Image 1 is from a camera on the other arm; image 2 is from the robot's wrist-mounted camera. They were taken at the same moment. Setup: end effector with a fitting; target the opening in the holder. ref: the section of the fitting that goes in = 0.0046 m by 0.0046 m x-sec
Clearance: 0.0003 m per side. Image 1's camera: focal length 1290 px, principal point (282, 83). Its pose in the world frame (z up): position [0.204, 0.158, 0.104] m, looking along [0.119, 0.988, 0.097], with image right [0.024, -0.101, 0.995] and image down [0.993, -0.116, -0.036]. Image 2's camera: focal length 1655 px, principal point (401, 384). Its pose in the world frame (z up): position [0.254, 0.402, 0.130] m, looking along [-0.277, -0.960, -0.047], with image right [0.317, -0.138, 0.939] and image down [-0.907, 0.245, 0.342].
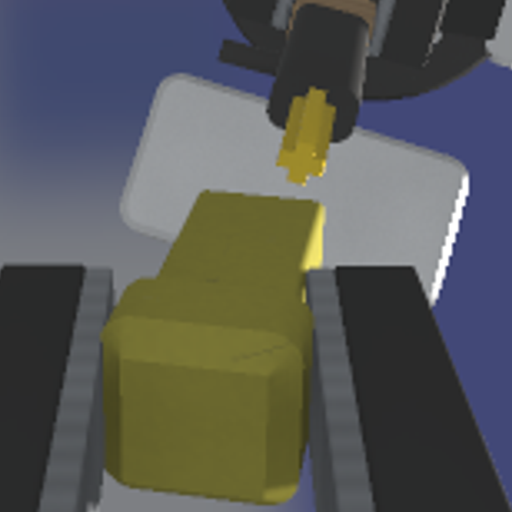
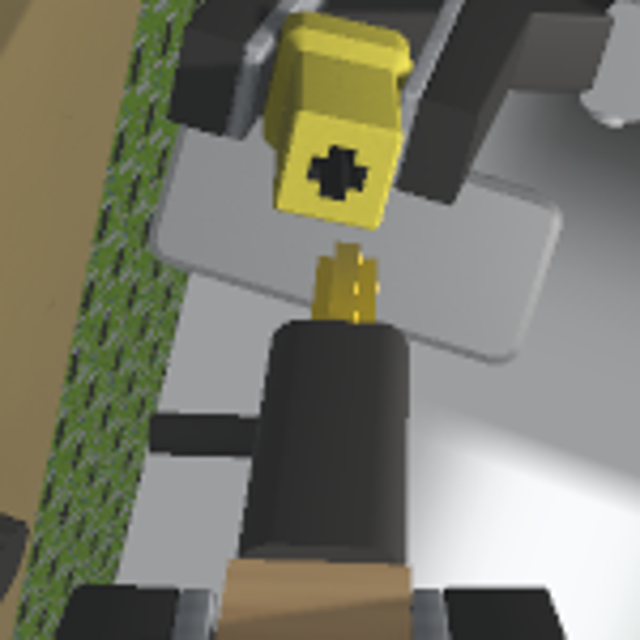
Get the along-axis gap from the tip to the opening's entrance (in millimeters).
23 mm
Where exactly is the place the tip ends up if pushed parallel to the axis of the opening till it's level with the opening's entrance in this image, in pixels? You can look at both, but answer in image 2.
(344, 148)
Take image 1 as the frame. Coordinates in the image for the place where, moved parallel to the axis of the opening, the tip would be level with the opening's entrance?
(260, 278)
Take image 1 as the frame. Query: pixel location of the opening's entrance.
(260, 249)
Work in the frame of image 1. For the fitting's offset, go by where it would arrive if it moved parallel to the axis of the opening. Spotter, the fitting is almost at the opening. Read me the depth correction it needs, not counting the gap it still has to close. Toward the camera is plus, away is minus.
+2 mm
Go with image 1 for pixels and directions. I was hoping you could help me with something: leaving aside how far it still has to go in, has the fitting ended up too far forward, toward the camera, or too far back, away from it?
back
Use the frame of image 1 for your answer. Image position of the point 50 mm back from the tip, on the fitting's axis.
(335, 8)
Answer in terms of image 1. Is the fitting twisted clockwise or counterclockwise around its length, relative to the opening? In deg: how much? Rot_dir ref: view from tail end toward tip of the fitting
counterclockwise, 12°
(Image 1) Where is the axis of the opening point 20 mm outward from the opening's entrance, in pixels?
(296, 150)
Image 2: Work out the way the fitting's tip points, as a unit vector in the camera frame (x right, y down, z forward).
[0.01, -0.52, 0.86]
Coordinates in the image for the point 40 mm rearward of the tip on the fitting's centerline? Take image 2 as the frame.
(319, 594)
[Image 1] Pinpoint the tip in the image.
(300, 163)
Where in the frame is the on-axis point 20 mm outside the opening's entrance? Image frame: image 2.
(338, 279)
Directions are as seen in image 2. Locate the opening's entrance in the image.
(337, 173)
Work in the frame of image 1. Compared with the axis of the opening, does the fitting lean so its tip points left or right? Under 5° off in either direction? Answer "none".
none
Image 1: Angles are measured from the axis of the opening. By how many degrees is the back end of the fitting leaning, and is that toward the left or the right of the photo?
3°, toward the left.
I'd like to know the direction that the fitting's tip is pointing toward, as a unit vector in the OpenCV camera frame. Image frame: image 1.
[-0.10, 0.35, -0.93]
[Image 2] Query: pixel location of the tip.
(347, 267)
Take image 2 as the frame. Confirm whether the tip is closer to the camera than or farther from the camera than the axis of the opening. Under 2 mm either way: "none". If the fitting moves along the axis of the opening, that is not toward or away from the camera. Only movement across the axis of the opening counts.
closer
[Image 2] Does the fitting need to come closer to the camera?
No.
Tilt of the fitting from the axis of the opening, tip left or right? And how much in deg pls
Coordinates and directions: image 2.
right, 3°
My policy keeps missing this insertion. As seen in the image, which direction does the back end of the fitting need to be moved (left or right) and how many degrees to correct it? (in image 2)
Right, 3 degrees
